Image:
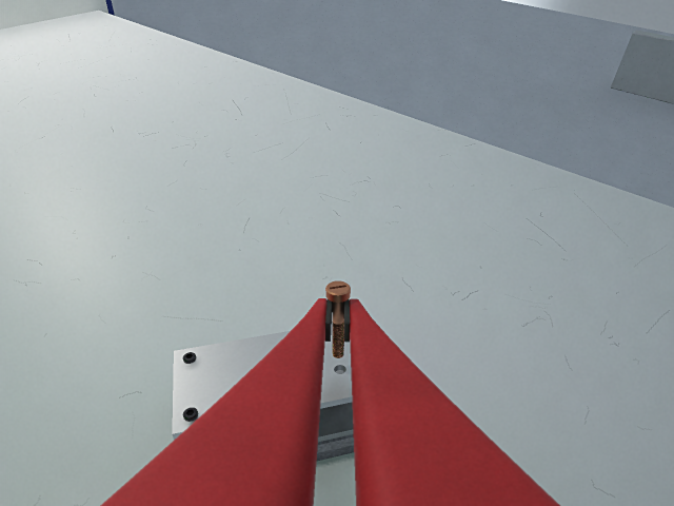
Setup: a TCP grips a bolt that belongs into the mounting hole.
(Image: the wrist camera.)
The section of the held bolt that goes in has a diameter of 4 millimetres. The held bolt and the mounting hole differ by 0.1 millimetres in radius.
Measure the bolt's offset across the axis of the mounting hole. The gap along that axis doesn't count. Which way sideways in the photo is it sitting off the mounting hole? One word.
left
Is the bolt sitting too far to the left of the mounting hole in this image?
Yes
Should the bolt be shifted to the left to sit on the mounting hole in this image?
No
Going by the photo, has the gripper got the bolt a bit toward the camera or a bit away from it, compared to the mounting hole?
A bit toward the camera, 1 mm.
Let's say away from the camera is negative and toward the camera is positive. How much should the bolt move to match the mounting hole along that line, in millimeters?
-1 mm
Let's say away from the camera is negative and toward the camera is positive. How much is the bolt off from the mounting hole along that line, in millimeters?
+1 mm
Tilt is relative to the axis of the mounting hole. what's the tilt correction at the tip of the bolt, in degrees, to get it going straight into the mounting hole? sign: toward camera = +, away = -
-2.8°
